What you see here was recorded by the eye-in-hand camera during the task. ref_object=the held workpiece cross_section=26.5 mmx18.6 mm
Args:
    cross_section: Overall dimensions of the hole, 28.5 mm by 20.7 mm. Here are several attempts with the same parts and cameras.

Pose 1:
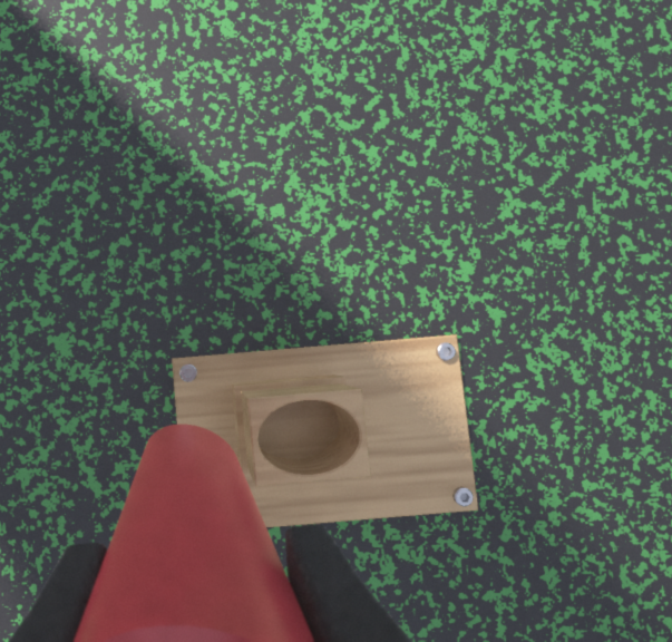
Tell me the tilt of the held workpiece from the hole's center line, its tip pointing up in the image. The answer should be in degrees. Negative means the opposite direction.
2
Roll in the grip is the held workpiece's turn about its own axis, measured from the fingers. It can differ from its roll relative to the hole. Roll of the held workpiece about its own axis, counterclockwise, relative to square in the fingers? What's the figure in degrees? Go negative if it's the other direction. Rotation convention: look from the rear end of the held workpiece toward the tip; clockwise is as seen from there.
-24
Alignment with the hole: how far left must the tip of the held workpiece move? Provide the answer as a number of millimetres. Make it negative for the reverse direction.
-32.7
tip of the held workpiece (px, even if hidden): (192, 458)
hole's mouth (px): (309, 437)
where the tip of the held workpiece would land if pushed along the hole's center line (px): (192, 458)
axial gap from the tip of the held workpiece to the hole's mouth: 0.6 mm

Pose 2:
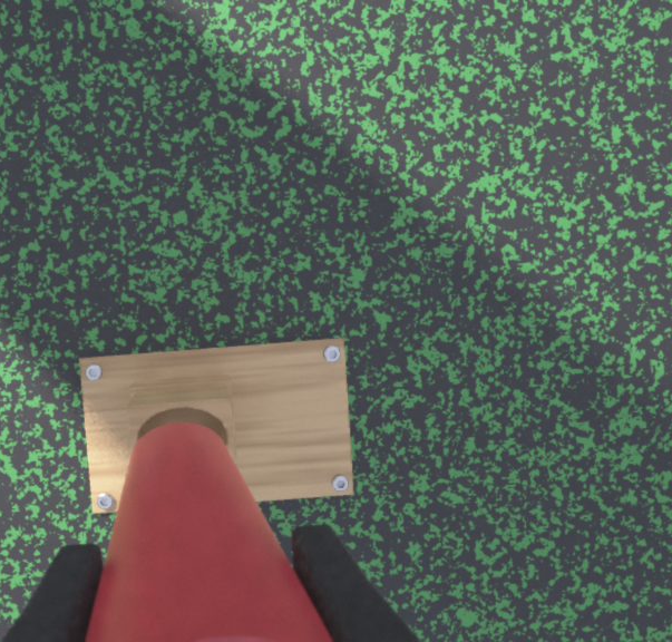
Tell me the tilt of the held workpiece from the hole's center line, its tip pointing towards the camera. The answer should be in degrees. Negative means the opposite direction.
-4
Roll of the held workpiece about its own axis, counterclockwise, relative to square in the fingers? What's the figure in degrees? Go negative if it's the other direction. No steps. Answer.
0
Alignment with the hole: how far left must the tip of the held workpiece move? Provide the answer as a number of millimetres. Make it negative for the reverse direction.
-0.6
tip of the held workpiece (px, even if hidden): (178, 455)
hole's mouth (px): (181, 440)
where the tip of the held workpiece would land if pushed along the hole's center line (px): (180, 438)
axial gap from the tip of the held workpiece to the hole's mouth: 15.4 mm
